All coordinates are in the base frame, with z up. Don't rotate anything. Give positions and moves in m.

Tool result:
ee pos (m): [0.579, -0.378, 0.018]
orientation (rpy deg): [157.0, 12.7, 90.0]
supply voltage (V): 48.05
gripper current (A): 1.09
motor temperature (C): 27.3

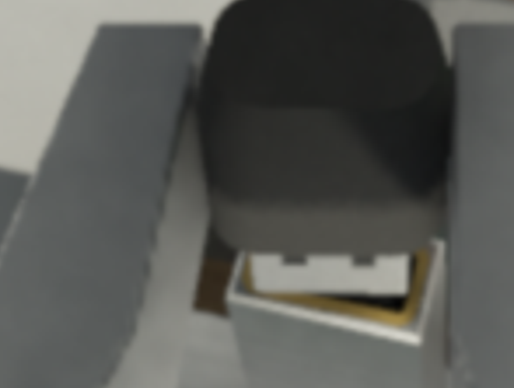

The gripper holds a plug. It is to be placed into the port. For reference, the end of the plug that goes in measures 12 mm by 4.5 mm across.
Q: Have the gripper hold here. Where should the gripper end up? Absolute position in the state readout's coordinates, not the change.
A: [0.579, -0.378, 0.018]
